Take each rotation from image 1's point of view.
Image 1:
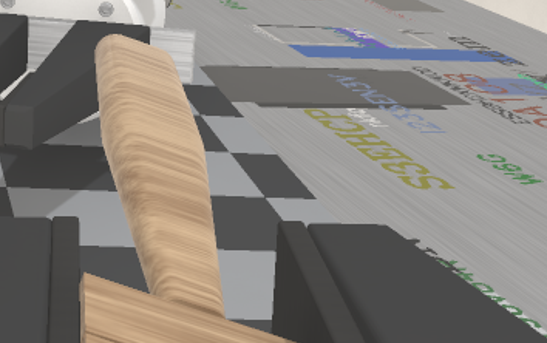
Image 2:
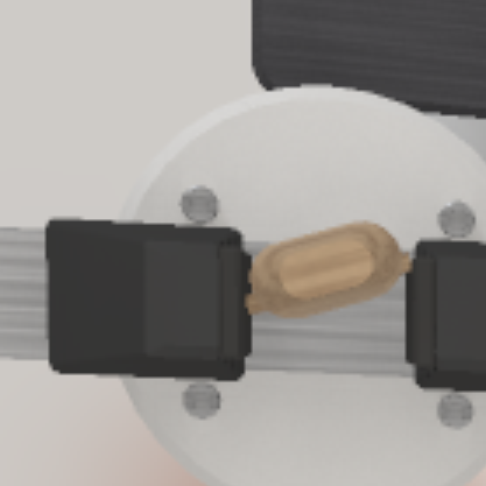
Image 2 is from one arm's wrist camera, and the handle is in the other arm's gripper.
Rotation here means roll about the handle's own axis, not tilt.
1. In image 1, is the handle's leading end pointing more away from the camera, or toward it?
away
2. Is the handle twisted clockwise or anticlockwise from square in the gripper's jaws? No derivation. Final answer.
clockwise
